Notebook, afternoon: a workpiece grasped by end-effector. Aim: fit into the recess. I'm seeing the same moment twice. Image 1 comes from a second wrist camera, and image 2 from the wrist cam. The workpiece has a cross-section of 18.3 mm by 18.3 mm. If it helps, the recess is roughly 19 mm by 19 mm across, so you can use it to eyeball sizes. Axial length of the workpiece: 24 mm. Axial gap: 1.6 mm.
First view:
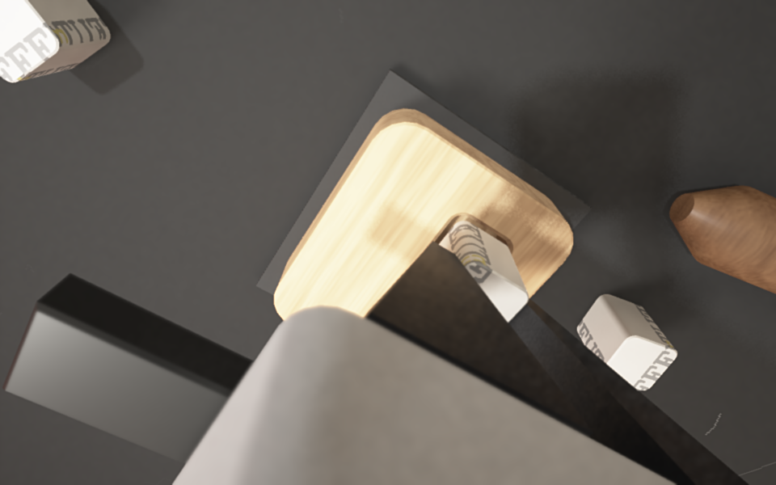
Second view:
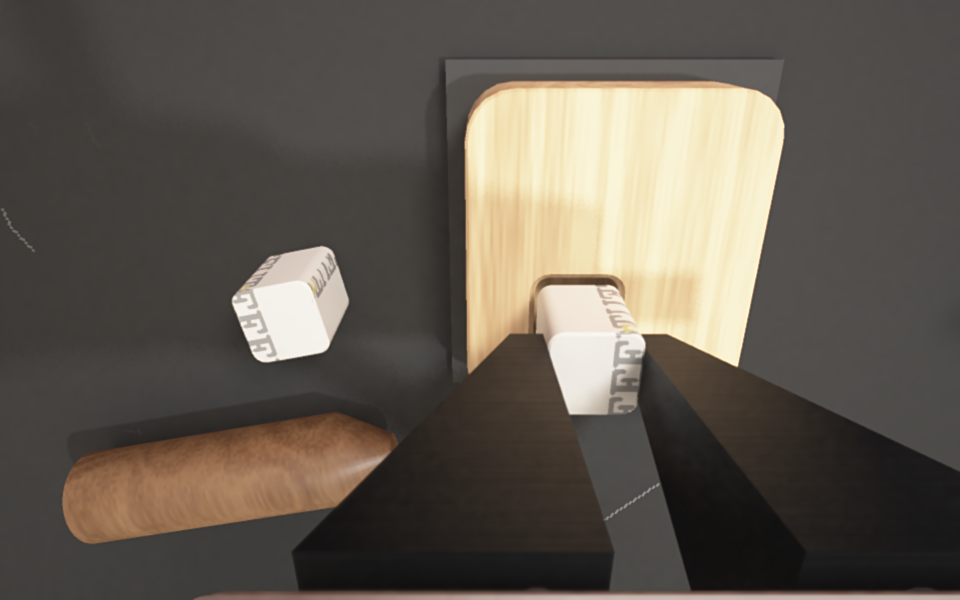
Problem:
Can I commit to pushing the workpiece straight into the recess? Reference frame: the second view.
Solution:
Yes. It's lined up and straight, so push it straight in.
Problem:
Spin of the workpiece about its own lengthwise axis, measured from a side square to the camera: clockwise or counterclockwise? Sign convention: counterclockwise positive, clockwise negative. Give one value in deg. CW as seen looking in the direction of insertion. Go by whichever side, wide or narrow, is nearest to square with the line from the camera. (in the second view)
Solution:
-20
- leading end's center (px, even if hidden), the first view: (467, 257)
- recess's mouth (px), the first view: (466, 255)
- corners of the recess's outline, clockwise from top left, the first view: (459, 212), (513, 246), (472, 293), (419, 263)
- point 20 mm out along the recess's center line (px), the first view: (476, 293)
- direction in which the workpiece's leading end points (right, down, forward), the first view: [0.02, -0.46, 0.89]
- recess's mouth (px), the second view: (575, 317)
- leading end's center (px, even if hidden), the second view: (576, 321)
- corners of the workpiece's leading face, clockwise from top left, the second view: (540, 286), (618, 286), (611, 354), (536, 354)
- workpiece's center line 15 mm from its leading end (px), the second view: (587, 354)
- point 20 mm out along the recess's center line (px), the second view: (590, 361)
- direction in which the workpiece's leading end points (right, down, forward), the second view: [0.00, -0.41, 0.91]
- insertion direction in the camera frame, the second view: [0.00, -0.41, 0.91]
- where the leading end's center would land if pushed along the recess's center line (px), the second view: (575, 318)
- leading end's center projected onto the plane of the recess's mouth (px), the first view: (466, 254)
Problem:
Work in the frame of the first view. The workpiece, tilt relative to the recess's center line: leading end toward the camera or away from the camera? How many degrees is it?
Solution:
0°
